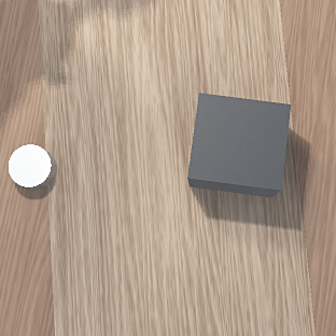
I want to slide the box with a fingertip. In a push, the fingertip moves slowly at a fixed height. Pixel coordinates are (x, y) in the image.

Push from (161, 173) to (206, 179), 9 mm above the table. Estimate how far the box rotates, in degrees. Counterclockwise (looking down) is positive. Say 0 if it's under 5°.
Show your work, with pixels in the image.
In the image, it goes mostly right.
The center of mass is at (237, 147). Projected to the push's height, it's at (235, 152).
The push's line passes below the center of mass.
Pushing right, below the center of mass, turns it counterclockwise.
Answer: 18
